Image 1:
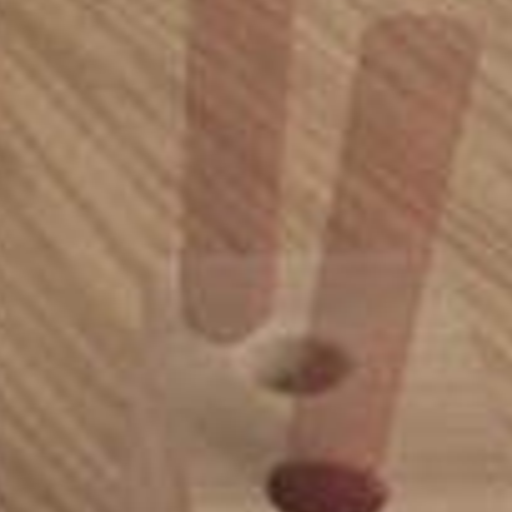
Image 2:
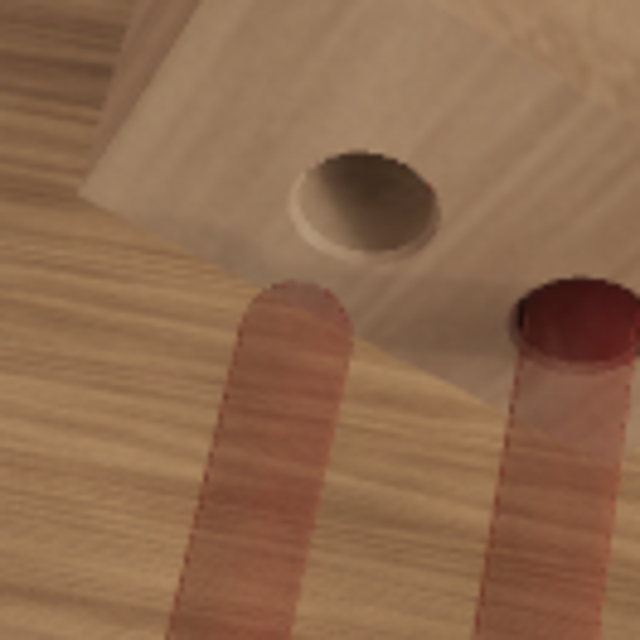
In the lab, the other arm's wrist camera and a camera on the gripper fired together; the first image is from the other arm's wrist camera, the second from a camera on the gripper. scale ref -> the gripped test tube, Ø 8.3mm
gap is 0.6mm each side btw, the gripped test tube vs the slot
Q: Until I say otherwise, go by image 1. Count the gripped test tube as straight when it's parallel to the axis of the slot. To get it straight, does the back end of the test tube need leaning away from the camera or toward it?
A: Away from the camera

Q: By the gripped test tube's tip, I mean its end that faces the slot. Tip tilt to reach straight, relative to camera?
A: 4° toward the camera.

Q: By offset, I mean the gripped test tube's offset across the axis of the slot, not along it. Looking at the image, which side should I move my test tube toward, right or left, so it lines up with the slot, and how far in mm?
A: Right, 7 mm

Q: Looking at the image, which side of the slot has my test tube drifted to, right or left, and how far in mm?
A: Left, 7 mm

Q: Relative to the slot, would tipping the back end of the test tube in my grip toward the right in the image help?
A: Yes

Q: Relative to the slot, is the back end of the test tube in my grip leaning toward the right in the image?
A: No

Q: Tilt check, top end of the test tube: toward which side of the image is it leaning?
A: Left
